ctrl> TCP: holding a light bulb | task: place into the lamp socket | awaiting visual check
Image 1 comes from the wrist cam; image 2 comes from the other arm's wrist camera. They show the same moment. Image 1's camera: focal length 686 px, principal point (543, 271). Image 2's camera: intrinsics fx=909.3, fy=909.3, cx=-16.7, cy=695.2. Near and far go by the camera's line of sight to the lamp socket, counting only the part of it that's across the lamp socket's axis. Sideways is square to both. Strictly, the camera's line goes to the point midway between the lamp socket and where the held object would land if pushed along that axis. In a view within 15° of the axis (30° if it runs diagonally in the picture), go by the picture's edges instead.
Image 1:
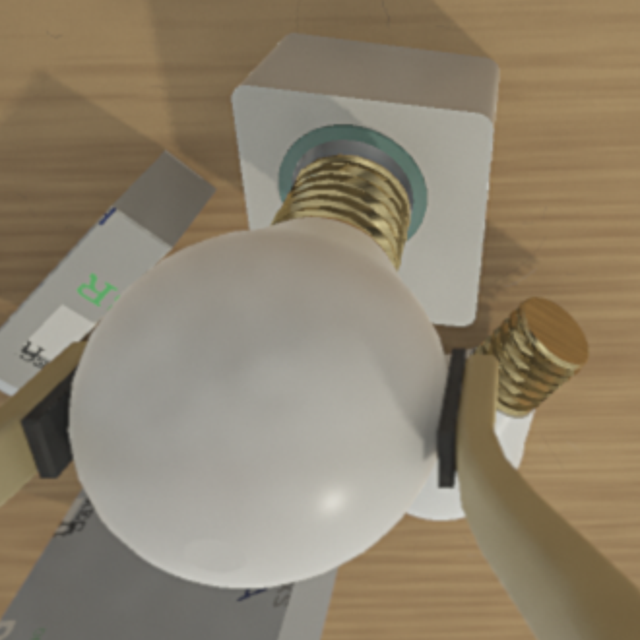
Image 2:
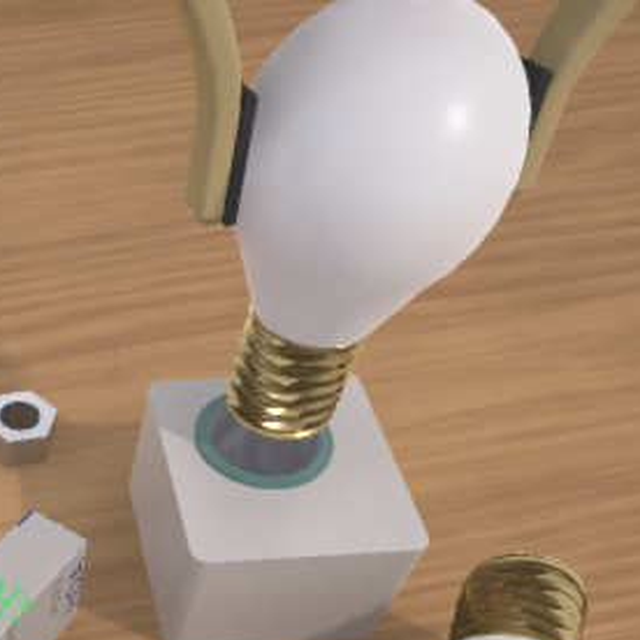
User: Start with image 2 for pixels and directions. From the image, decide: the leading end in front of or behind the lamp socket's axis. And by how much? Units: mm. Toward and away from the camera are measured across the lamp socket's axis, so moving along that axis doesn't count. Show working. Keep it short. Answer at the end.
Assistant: Image 2: leading end at (277, 404), lamp socket at (264, 435)
Image 1: leading end at (352, 205), lamp socket at (353, 195)
Let g be the gap along the axis, d the offset away from image 2's camera, and s the offset to the right in image 2
s ≈ 0.5 mm
In image 2 it looks 7.4 mm out along the axis: 0.76 g + 0.65 d = 7.4
In image 1 it looks 2.1 mm out along the axis: 0.54 g - 0.83 d + 0.1 s = 2.1
Solving: g = 7.6 mm, d = 2.5 mm
=> behind, 2.5 mm
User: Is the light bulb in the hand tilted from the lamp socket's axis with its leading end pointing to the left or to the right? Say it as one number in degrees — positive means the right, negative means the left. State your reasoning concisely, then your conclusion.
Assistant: Leading end at (277, 404)
50 mm back along its center line: (354, 196)
If it were straight, that would be at (351, 196)
The difference has a component of 2.7 px to the right
At about 5.4 px/mm, that's 2.7 / 5.4 = 0.5 mm
Its tail end leans asin(0.5 / 50) = 1° that way, so its leading end points to the left
=> -1
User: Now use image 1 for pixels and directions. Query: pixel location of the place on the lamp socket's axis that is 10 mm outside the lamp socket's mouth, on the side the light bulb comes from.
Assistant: (343, 218)
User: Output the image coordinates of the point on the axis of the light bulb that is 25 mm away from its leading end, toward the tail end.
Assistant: (326, 273)
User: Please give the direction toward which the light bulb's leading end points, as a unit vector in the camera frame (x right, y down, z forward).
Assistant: [-0.02, -0.59, 0.81]
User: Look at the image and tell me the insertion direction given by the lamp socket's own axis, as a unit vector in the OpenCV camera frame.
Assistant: [-0.01, -0.59, 0.81]
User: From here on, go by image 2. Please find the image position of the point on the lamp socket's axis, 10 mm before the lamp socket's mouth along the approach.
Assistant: (275, 402)
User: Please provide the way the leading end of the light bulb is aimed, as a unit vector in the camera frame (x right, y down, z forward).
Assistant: [-0.02, 0.52, 0.85]
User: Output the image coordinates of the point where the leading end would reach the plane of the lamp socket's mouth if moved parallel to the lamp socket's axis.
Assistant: (268, 429)
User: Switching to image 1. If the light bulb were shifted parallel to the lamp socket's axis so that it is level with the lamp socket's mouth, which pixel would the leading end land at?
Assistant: (359, 188)
